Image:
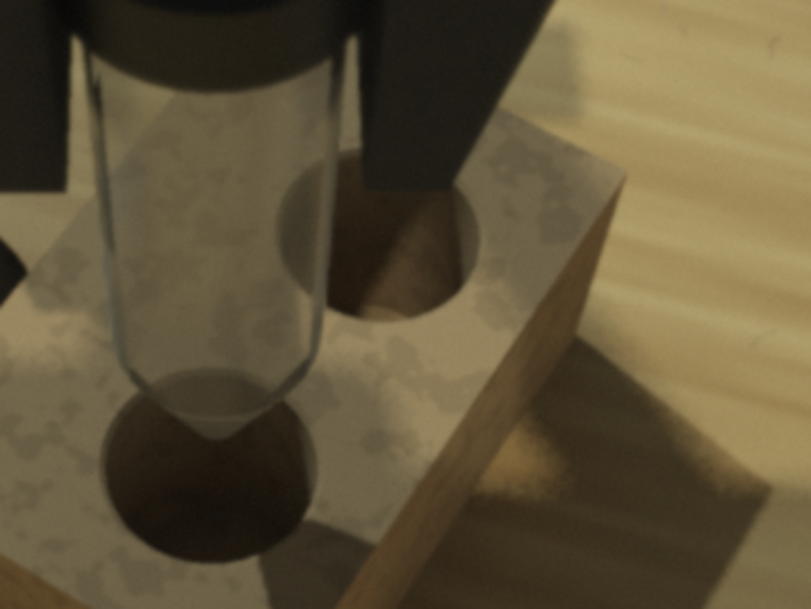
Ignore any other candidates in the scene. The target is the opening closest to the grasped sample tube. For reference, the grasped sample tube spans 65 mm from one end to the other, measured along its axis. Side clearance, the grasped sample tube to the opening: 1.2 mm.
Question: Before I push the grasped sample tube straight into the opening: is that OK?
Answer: Yes. It's lined up and straight, so guide it straight in.

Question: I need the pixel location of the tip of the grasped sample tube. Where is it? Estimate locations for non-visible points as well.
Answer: [216, 417]

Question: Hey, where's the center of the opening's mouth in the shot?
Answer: [211, 465]

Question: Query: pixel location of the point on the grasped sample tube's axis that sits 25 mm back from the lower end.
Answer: [215, 258]

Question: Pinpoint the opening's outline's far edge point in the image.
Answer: [211, 372]

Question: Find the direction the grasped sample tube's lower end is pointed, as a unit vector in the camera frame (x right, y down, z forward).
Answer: [0.00, 0.43, 0.90]

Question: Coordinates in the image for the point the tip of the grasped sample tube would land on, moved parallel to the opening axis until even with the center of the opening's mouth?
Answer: [216, 464]
